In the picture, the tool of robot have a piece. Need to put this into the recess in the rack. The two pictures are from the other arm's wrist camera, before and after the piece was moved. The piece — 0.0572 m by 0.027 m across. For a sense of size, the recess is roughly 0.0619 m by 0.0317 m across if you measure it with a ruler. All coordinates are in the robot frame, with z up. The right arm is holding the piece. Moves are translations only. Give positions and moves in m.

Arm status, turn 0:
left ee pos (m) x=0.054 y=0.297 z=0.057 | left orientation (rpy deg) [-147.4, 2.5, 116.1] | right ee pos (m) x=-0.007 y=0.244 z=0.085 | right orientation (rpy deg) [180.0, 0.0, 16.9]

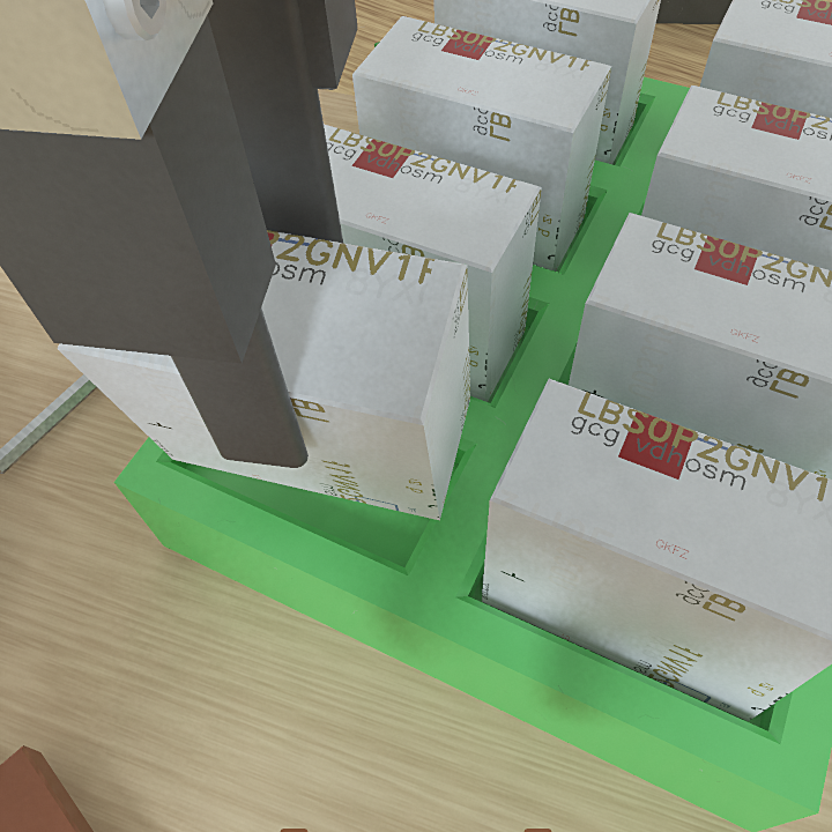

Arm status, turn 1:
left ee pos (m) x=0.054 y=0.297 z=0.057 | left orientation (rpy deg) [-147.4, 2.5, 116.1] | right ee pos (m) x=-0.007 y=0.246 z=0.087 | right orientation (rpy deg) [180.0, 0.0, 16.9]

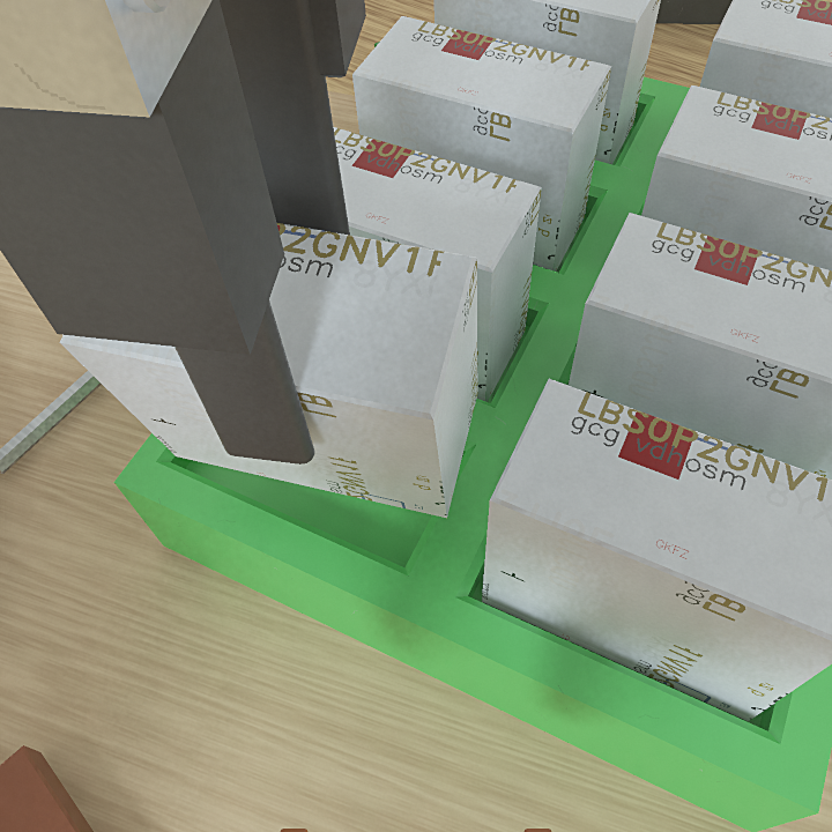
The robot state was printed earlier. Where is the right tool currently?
x=-0.007 y=0.246 z=0.087
